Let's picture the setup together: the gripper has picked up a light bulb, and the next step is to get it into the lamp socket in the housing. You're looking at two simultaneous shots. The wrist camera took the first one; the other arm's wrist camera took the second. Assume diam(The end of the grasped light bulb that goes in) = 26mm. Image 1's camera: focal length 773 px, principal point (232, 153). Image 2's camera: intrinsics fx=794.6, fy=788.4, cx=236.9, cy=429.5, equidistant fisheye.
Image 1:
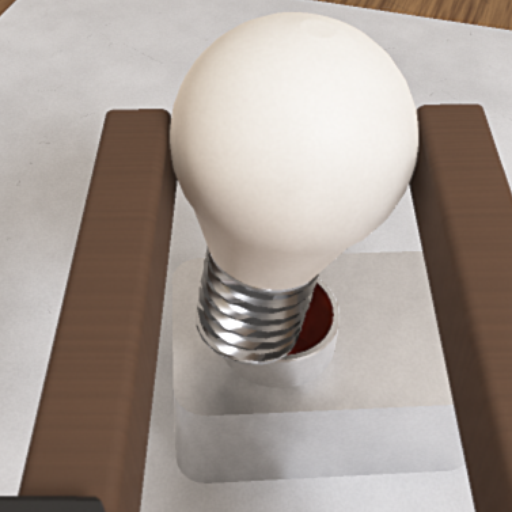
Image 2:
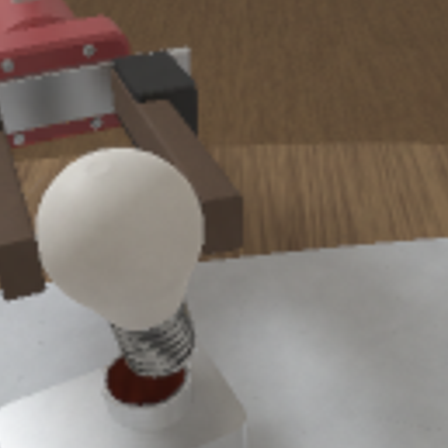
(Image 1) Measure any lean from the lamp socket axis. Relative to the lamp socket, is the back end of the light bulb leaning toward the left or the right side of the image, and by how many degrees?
Toward the right side, 7 degrees

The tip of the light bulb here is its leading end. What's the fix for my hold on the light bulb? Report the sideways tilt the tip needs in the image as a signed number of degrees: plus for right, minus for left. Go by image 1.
7°

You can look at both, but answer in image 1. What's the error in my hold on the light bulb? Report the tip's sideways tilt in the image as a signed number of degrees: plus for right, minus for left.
-7°

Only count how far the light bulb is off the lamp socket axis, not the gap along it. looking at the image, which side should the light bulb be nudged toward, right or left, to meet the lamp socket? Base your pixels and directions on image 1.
right

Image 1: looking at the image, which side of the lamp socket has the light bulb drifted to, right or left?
left

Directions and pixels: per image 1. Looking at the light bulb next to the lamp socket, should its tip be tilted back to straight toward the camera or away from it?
Its tip should be tilted back away from the camera.

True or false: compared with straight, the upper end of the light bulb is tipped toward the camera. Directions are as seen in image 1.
False

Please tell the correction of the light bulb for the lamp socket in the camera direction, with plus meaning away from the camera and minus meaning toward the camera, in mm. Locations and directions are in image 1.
+7.6 mm

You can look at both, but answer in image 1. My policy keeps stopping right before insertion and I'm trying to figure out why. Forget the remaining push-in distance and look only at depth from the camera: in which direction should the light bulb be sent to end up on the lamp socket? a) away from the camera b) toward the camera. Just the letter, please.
a
